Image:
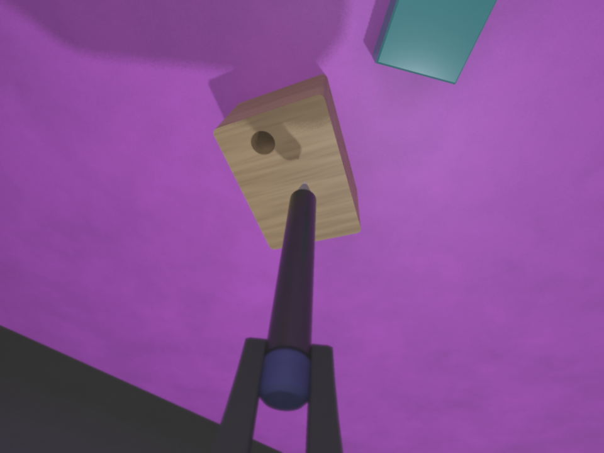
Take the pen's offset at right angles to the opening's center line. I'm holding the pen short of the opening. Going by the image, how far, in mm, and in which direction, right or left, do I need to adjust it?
22.8 mm, left
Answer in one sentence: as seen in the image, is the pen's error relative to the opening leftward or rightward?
Its error is rightward.
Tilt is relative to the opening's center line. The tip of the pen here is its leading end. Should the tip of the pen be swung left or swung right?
It should be swung right.
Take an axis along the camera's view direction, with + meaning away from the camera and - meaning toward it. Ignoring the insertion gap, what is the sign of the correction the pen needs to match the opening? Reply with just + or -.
-
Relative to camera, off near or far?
Far
